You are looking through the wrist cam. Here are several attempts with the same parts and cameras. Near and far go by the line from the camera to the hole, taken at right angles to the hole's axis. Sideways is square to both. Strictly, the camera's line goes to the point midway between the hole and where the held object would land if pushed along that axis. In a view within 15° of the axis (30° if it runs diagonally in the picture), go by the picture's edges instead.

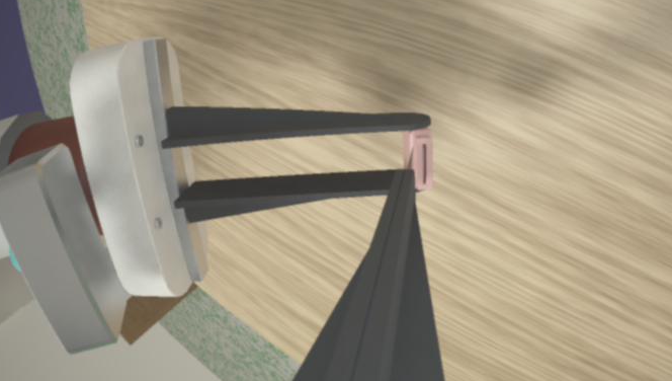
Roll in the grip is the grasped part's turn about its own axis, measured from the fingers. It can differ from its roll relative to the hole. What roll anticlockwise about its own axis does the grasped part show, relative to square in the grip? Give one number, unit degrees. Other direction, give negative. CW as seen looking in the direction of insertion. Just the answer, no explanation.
0
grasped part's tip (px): [413, 166]
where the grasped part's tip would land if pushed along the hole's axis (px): [413, 165]
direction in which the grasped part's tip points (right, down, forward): [0.05, -0.37, 0.93]
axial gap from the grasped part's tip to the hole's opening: 0 mm

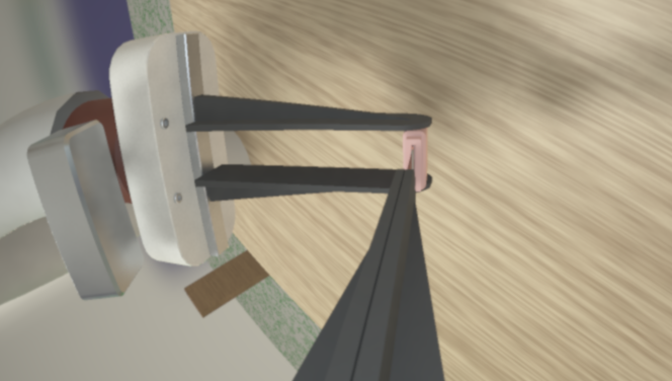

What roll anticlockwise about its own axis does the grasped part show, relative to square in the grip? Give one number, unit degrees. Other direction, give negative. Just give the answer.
0

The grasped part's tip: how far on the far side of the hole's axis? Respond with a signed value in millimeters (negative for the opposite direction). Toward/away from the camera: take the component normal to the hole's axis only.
0
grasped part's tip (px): [413, 166]
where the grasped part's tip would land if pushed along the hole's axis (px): [413, 165]
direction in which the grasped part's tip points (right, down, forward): [0.05, -0.37, 0.93]
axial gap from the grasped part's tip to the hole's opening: 0 mm

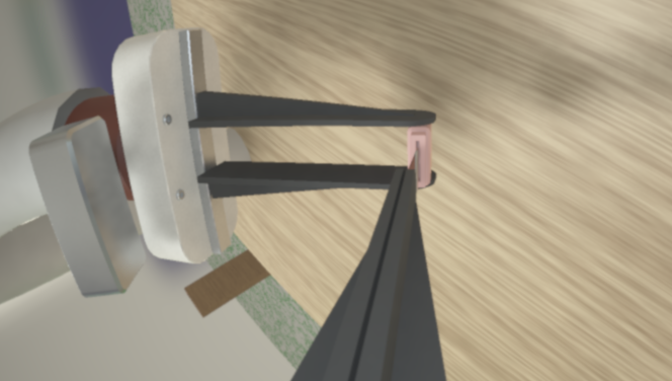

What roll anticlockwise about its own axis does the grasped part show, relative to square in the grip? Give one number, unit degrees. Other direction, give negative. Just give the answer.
0

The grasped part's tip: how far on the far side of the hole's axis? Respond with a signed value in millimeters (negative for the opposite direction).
2
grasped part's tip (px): [417, 167]
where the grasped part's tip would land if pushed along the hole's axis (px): [417, 167]
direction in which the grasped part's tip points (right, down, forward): [0.10, -0.35, 0.93]
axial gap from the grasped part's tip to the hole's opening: 0 mm

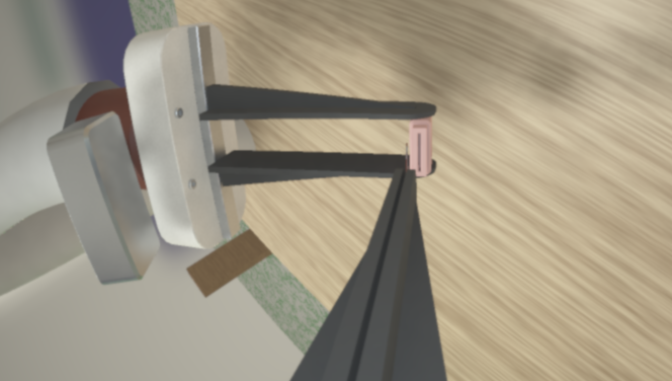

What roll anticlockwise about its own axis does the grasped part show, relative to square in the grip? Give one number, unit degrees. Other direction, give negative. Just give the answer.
0
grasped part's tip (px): [407, 162]
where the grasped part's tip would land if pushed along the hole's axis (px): [409, 152]
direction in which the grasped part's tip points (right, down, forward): [-0.02, -0.42, 0.91]
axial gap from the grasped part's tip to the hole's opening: 11 mm

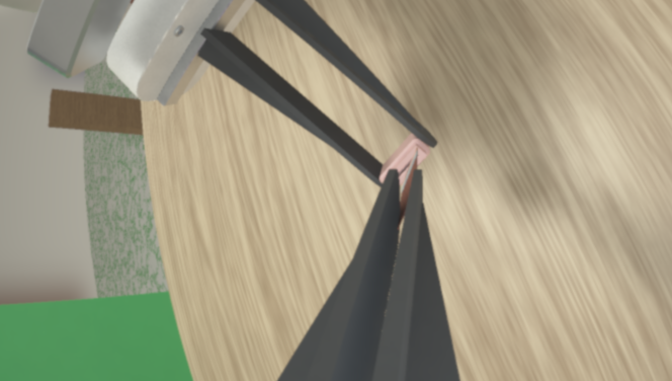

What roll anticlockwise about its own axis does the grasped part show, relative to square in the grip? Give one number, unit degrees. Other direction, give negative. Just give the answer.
-21

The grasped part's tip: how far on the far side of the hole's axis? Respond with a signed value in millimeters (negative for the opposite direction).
-3
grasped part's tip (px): [410, 165]
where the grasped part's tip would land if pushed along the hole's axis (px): [410, 161]
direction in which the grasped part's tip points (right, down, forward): [0.00, -0.37, 0.93]
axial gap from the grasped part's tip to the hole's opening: 6 mm

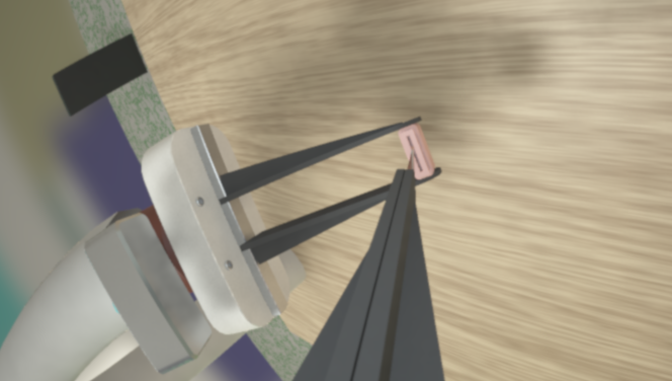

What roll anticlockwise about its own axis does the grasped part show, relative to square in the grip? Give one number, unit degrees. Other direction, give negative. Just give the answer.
0

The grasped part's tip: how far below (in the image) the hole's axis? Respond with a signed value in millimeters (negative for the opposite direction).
2
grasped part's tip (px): [413, 166]
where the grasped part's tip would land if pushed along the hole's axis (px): [417, 159]
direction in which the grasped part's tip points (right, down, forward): [0.05, -0.37, 0.93]

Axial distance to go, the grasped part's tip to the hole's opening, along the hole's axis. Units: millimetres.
Can't tell exactly from nearly end-on: probably 4 to 23 mm. A look from the side would settle it.

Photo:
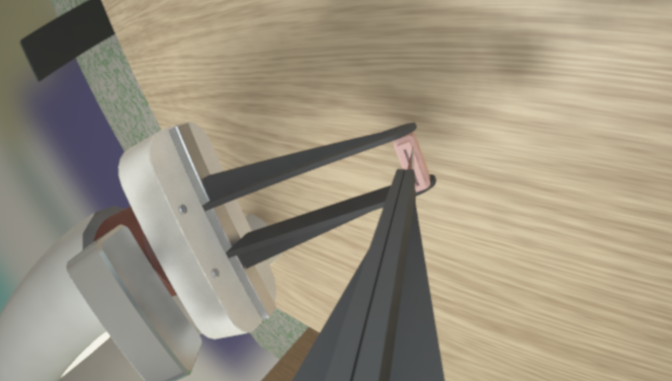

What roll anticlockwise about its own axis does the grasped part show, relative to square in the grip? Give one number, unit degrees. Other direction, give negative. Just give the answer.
0

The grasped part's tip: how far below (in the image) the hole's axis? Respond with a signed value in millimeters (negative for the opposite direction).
-3
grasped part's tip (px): [413, 166]
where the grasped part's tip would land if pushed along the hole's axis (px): [413, 159]
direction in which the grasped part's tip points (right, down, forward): [0.05, -0.37, 0.93]

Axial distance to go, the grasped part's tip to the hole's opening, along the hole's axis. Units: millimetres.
Can't tell exactly from nearly end-on: probably 0 to 14 mm. A look from the side would settle it.

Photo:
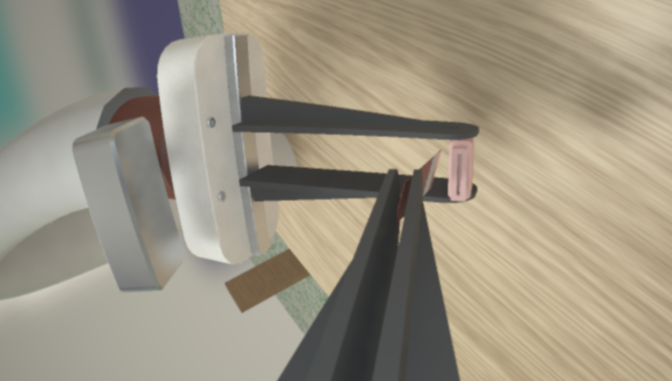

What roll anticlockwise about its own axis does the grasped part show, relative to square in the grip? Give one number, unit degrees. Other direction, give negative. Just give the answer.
-15
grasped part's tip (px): [435, 168]
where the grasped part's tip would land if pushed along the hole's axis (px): [435, 168]
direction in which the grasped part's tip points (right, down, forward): [0.30, -0.33, 0.90]
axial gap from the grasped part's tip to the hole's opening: 0 mm
